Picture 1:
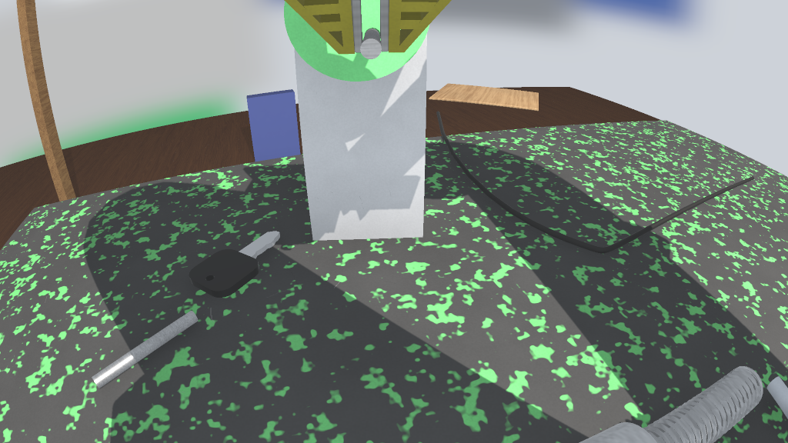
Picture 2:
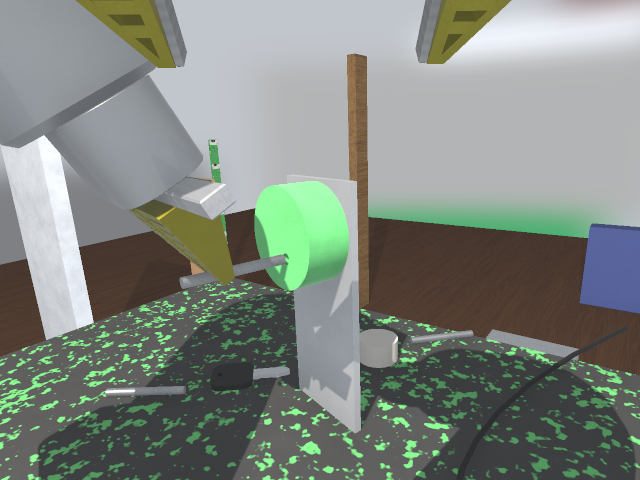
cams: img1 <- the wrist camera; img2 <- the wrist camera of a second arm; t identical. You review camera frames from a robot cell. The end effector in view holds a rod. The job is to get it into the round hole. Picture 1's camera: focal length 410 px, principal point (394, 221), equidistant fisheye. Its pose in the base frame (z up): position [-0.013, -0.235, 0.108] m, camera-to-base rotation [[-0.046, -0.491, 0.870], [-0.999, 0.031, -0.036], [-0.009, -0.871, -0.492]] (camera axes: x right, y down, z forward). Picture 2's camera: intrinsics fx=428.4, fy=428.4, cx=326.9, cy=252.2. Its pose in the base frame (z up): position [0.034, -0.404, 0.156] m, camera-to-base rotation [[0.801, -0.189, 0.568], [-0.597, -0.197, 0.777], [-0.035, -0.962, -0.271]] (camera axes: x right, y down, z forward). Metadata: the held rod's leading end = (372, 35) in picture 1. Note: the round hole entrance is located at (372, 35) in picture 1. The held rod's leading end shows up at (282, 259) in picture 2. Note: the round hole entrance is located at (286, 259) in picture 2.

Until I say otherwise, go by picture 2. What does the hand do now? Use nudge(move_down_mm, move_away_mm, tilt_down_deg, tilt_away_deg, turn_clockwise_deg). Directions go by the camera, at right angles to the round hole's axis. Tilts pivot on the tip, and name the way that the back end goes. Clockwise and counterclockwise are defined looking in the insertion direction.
nudge(0.2, -0.1, 0, 0, 0)
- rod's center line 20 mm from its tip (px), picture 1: (371, 39)
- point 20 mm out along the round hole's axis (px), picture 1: (372, 39)
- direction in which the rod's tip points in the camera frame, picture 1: [-0.04, -0.50, 0.87]
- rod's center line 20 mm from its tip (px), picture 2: (244, 268)
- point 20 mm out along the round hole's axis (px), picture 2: (248, 267)
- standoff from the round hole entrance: 1.7 mm
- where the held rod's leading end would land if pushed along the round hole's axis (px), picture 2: (285, 258)
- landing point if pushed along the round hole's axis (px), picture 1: (372, 35)
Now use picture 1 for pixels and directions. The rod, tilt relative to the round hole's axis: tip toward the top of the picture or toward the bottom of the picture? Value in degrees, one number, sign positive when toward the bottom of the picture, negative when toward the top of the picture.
-0.4
